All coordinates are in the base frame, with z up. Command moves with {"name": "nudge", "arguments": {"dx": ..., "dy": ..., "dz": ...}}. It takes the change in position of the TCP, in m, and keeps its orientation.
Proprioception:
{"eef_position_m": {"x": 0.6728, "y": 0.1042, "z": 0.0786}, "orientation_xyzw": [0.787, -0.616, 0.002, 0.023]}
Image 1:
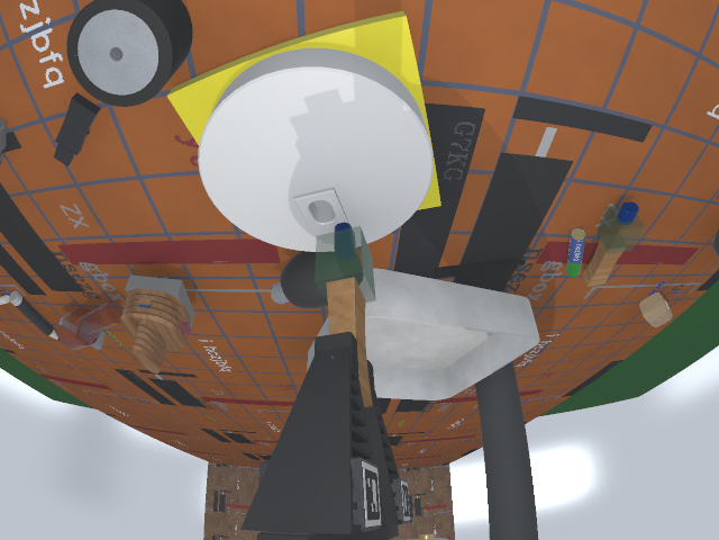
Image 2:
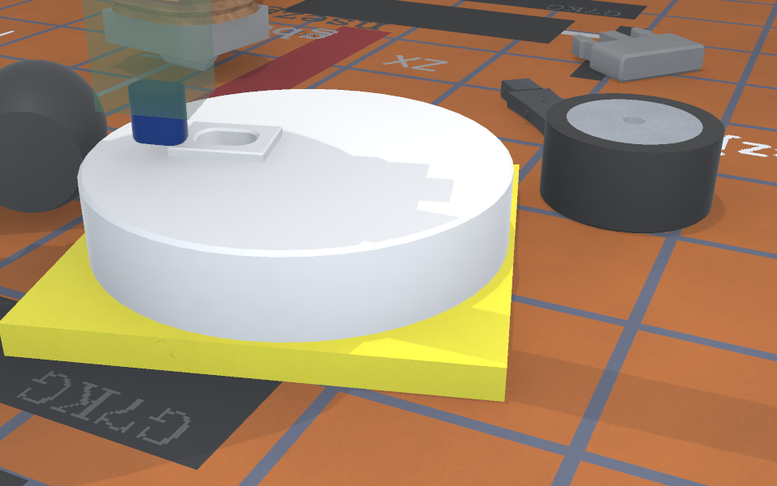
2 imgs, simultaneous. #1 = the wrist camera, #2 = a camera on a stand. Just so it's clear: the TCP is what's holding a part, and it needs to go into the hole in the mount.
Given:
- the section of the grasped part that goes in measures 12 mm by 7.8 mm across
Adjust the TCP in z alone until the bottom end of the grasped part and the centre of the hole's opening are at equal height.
{"name": "nudge", "arguments": {"dx": 0.0000, "dy": 0.0000, "dz": -0.0010}}
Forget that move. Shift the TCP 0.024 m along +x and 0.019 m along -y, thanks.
{"name": "nudge", "arguments": {"dx": 0.0240, "dy": -0.0190, "dz": 0.0000}}
